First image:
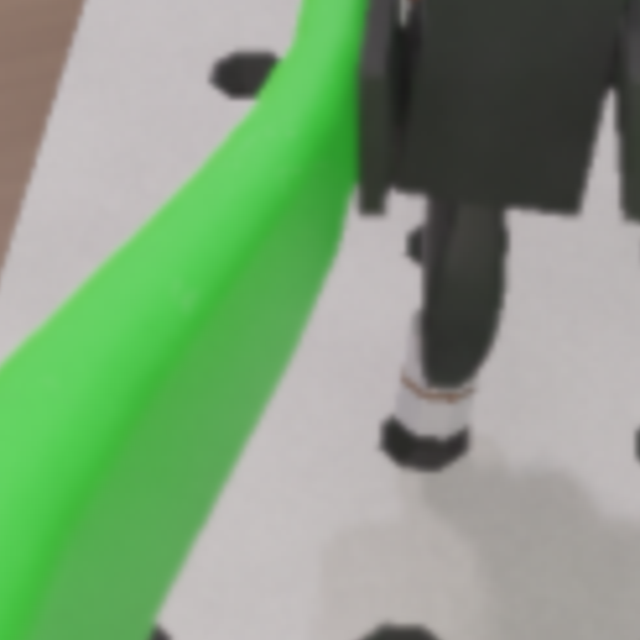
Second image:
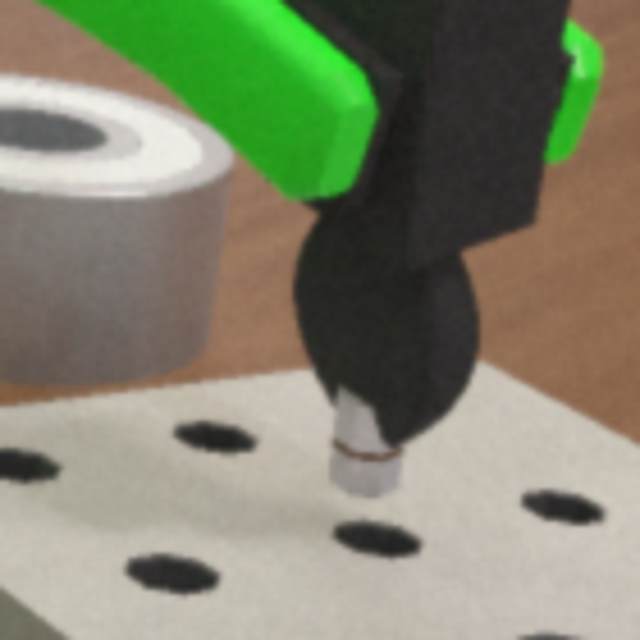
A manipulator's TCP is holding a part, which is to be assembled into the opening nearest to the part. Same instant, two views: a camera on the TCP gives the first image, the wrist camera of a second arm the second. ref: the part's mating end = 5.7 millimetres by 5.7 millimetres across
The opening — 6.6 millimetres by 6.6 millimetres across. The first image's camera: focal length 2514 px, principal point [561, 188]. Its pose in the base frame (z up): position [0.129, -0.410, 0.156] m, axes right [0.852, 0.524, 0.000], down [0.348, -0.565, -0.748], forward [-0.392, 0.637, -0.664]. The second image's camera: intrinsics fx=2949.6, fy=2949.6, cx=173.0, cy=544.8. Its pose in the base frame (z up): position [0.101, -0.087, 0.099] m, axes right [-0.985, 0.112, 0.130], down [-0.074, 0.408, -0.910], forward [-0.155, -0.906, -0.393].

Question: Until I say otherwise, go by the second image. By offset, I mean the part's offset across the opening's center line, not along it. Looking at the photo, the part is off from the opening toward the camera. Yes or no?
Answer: No
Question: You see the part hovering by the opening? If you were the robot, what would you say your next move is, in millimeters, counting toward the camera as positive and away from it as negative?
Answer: +1 mm
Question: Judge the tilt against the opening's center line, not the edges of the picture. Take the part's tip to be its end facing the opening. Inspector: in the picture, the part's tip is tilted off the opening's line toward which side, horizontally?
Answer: Right
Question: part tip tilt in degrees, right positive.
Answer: 2
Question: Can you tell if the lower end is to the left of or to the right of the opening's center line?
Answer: left
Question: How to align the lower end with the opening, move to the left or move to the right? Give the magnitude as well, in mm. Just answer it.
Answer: right, 2 mm
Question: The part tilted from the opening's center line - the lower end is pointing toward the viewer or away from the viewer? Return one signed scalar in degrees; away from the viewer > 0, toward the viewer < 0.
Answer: +13
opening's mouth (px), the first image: [425, 436]
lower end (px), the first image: [431, 413]
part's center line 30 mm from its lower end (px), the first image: [496, 85]
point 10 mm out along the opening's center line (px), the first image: [420, 346]
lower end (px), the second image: [364, 477]
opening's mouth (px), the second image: [377, 538]
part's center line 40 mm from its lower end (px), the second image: [421, 19]
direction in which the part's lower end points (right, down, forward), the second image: [-0.06, 0.81, 0.59]
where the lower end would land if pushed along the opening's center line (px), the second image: [355, 531]
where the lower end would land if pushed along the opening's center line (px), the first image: [433, 454]
